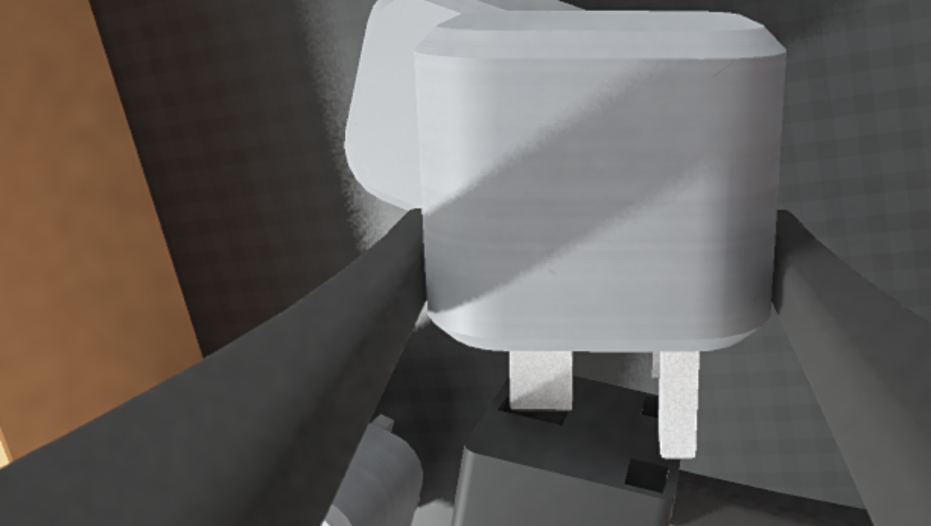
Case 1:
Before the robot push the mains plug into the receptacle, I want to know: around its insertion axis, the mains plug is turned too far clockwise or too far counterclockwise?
Too far counterclockwise

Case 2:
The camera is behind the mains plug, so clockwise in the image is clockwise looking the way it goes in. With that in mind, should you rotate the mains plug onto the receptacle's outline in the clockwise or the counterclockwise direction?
Rotate it in the clockwise direction.

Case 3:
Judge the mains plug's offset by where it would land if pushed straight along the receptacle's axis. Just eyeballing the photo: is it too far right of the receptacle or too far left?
It's too far right.

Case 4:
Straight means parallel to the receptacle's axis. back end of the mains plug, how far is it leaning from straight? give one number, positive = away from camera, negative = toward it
-4°

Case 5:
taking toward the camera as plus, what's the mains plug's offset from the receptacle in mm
+2.9 mm

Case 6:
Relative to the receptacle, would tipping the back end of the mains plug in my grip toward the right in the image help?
Yes

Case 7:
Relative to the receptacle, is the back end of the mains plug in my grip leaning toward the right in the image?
No
